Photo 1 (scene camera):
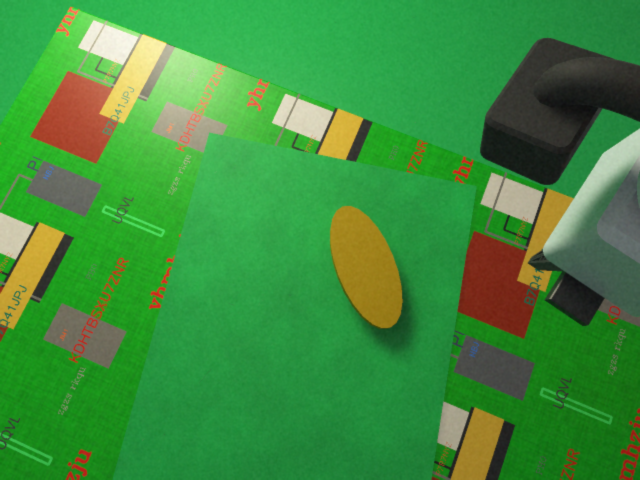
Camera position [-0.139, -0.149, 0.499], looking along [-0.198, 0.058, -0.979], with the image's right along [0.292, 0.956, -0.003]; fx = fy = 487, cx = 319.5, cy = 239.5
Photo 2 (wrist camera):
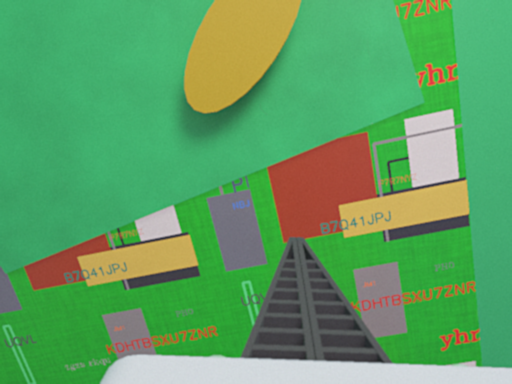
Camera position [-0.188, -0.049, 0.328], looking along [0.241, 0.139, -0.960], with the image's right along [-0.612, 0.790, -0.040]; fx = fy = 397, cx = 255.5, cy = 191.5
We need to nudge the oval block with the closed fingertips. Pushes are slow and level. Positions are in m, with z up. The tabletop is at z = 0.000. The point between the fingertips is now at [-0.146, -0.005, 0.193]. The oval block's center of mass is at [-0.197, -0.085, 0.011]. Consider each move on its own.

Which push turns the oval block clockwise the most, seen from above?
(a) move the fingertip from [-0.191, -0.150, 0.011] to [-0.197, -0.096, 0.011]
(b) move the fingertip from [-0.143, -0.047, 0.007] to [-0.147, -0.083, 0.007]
(b)

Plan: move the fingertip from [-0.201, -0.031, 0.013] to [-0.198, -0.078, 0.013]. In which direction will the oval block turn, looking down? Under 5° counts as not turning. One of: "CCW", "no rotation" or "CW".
no rotation

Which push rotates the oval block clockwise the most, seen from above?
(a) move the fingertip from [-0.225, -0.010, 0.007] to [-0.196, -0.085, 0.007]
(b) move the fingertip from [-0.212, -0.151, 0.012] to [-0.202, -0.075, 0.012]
(b)

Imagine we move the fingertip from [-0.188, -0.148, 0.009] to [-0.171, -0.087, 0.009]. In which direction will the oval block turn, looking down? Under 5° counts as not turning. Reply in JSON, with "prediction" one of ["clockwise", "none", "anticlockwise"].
{"prediction": "anticlockwise"}

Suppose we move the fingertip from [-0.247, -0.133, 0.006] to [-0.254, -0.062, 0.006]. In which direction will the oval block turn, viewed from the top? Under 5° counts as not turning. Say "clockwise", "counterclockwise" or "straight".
clockwise

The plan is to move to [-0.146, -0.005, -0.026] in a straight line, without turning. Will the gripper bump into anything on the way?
Yes.
